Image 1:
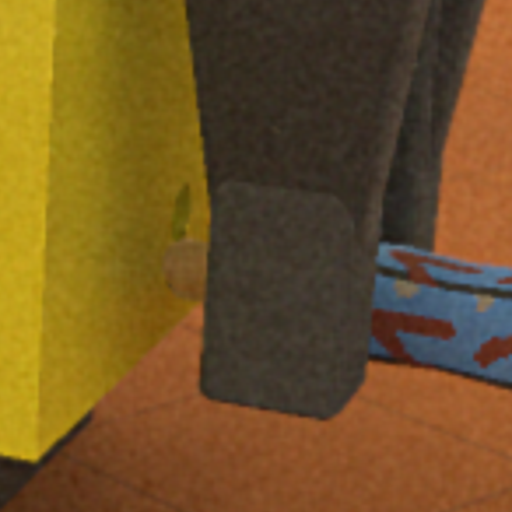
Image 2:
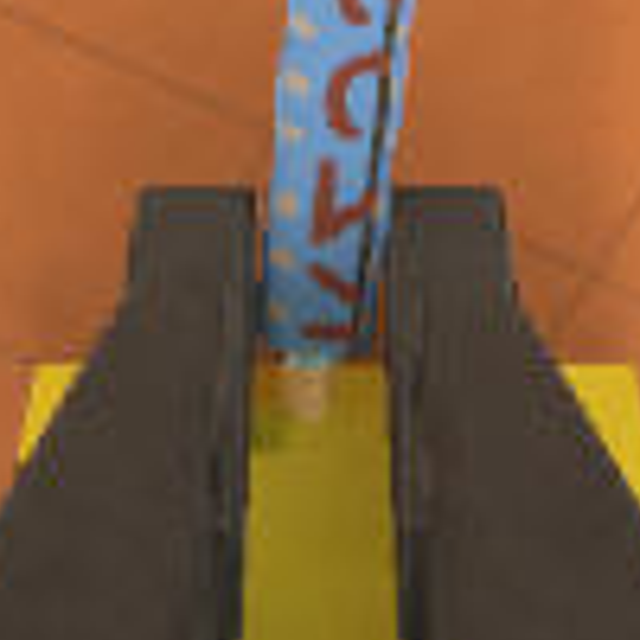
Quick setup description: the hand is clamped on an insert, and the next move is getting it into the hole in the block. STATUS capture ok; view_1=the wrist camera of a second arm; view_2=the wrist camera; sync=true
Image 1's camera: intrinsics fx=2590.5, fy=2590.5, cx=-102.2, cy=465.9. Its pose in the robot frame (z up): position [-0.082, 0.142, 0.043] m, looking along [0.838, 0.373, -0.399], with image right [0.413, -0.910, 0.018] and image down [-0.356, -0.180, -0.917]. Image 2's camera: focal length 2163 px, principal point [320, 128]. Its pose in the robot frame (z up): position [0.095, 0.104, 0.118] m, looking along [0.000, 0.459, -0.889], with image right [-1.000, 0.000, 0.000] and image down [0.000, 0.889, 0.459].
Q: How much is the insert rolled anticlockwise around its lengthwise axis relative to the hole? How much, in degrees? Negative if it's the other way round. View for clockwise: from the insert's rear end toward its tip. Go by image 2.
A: 0
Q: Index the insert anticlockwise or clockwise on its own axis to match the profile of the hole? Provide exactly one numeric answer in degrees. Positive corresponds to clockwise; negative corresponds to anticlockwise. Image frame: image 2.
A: 0
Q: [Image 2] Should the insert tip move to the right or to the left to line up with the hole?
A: Left
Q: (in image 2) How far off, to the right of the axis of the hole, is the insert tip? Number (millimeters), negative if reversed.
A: 3.1
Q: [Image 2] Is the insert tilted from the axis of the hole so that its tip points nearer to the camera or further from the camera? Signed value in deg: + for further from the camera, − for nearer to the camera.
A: 0
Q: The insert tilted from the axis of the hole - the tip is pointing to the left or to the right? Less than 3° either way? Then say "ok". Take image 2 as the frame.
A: Left
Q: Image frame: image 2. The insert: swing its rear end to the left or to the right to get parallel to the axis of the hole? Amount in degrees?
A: Left, 5°
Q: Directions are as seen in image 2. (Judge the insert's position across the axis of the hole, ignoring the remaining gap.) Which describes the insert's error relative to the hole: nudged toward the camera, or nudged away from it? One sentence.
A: It's nudged away from the camera.
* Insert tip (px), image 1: [169, 261]
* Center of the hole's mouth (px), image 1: [181, 214]
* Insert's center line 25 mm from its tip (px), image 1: [492, 324]
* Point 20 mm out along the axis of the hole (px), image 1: [442, 253]
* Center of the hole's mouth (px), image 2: [265, 433]
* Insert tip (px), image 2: [305, 409]
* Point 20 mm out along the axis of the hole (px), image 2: [261, 202]
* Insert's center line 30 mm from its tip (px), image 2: [343, 56]
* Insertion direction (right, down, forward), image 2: [0.00, 0.89, 0.46]
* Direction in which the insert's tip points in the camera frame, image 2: [-0.09, 0.89, 0.45]
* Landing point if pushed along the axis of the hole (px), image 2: [305, 412]
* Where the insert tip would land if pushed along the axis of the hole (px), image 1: [166, 260]
